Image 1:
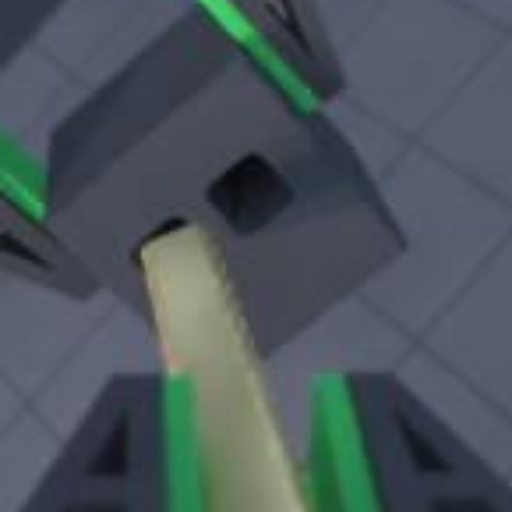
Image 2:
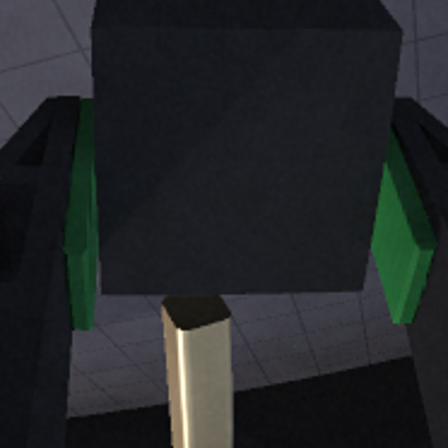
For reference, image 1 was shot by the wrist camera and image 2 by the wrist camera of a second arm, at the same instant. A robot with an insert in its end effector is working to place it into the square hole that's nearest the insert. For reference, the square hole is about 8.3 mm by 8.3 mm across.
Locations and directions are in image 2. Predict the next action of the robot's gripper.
Tilt the insert's tail end 4° to the left, pivoting on its tip. Turn it 20° anticlockwise, as seen from its tail end. Shift the insert 3.1 mm to the left and 2.6 mm away from the viewer. Then push it straight in.
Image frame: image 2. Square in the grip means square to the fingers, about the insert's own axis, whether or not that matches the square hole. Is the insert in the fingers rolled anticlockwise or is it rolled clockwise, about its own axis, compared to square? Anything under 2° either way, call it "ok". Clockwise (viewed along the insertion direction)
Anticlockwise
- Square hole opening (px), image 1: (173, 256)
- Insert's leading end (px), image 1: (184, 263)
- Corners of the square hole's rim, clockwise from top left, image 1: (124, 255), (177, 211), (222, 258), (170, 300)
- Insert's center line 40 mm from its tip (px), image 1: (244, 462)
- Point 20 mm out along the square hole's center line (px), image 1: (186, 340)
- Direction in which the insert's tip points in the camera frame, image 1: [-0.09, -0.49, 0.87]
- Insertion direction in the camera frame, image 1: [-0.04, -0.53, 0.85]
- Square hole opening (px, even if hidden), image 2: (174, 233)
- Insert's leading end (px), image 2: (196, 307)
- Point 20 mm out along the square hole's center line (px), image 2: (172, 346)
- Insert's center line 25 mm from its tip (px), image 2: (201, 429)
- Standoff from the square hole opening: 10.3 mm
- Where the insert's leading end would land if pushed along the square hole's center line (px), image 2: (198, 246)
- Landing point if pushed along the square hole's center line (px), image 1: (177, 225)
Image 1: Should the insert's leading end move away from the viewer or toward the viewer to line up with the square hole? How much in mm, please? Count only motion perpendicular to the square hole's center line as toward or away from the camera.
Away, 3.9 mm
